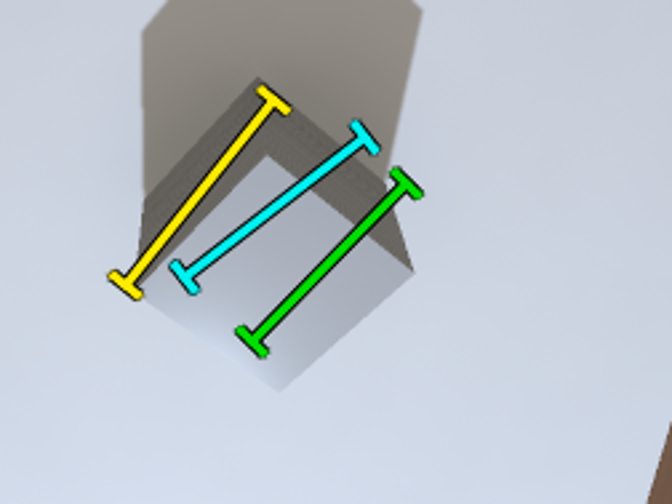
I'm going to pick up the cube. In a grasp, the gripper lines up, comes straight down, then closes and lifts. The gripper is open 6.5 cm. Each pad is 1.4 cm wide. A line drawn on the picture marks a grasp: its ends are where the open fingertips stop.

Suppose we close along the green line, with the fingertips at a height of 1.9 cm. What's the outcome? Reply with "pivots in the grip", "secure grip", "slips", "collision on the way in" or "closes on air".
secure grip
